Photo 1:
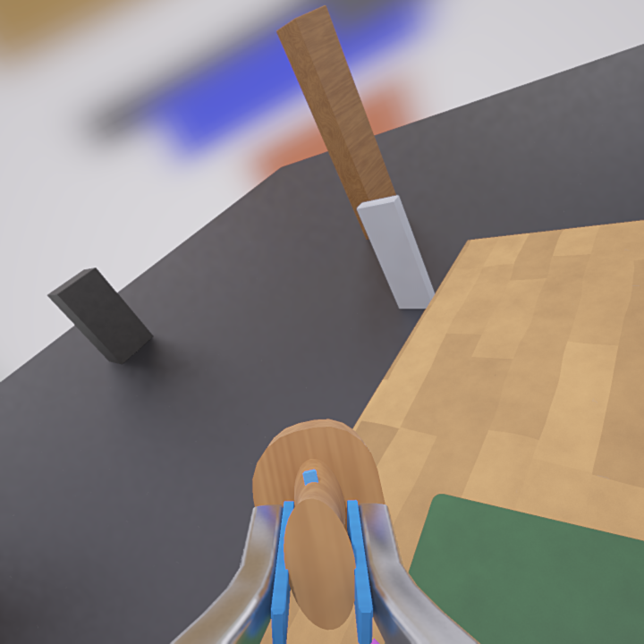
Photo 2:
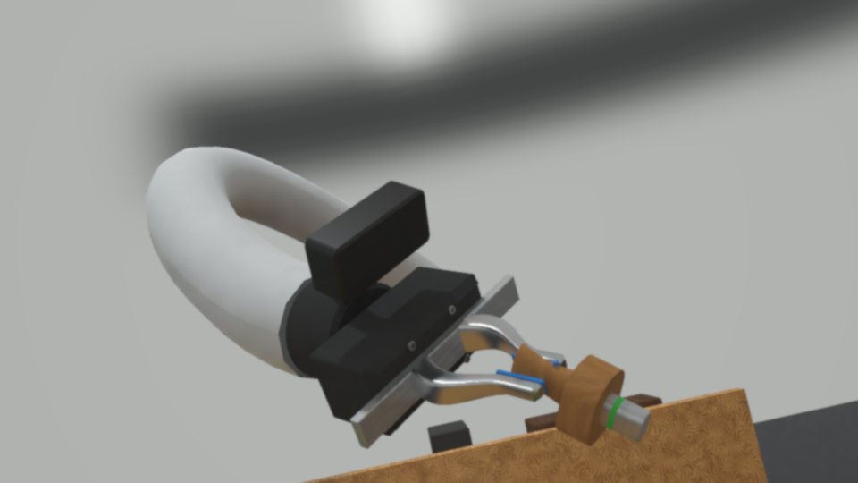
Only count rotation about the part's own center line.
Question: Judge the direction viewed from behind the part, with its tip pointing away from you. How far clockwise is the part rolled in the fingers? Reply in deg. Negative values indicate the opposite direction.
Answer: -11

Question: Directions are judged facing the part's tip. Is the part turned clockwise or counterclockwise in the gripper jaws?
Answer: clockwise
